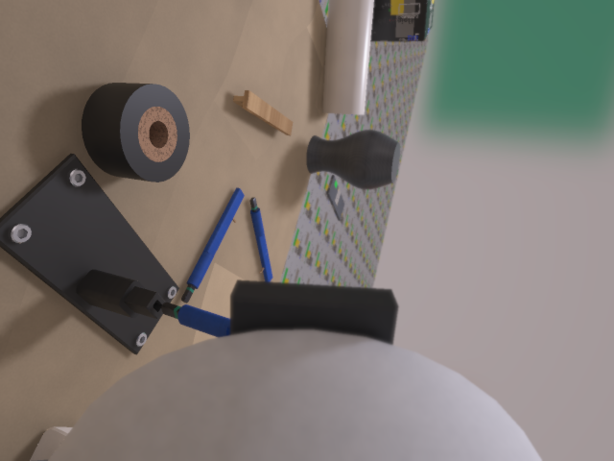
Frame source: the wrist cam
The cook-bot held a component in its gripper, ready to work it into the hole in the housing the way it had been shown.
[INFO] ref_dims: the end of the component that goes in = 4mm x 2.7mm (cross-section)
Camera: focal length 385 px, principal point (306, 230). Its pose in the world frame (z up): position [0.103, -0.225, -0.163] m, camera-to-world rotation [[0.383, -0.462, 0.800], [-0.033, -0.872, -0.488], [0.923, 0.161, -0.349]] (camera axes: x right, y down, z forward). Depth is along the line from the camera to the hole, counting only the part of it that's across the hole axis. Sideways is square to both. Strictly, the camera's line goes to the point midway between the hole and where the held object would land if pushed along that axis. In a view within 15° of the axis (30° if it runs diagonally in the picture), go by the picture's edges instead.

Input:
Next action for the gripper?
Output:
Twist the component 21 degrees counterclockwise, as seen from its back end. Then slide it straight in.
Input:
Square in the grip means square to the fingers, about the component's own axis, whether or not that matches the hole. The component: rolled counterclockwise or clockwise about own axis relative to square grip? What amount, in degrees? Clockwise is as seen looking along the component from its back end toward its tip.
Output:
Unclear from this view: probably between 8 degrees clockwise and 23 degrees counterclockwise. I'd look again from closer, or from another side.
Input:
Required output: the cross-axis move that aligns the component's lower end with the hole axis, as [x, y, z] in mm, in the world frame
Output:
[-0.1, 0.0, 0.0]
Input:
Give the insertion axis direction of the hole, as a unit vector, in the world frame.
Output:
[0.00, 0.00, -1.00]
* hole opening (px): (157, 305)
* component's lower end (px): (163, 307)
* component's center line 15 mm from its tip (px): (198, 319)
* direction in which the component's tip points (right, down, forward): [-0.90, -0.18, 0.39]
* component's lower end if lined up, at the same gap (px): (163, 307)
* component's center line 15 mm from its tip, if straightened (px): (200, 318)
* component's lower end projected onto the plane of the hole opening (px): (157, 305)
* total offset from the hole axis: 0 mm
